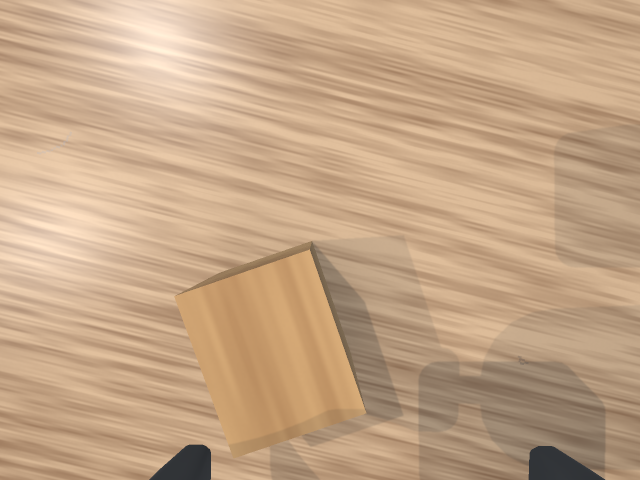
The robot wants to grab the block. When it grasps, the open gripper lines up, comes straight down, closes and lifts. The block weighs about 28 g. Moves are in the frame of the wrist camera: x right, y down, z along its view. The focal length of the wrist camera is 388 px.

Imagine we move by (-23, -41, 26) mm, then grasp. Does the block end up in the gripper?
Yes.

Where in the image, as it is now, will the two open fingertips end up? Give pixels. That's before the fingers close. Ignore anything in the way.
(158, 274) and (404, 276)
